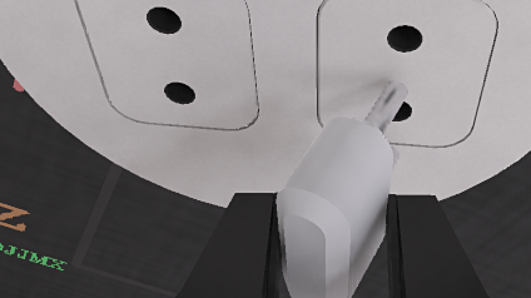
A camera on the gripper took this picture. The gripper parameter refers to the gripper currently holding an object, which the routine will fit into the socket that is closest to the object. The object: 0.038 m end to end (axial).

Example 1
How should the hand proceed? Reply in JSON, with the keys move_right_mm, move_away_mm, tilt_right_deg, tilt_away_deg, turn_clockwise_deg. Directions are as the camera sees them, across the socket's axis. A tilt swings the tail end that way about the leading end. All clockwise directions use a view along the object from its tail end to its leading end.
{"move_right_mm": 0.5, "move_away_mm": -10.4, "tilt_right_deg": 21, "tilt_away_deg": 1, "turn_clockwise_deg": 1}

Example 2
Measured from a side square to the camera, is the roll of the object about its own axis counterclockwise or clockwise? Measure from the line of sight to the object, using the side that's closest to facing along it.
counterclockwise
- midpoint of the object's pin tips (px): x=395, y=121
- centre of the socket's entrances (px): x=400, y=76
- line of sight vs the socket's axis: 44.3 degrees
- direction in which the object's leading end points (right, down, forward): [0.45, -0.71, 0.55]
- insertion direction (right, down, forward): [0.10, -0.79, 0.60]
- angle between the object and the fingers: 25.9 degrees
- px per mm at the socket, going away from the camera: 3.8
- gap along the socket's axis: 2.0 mm
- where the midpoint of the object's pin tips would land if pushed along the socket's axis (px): x=395, y=113
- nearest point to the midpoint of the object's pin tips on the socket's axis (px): x=399, y=84
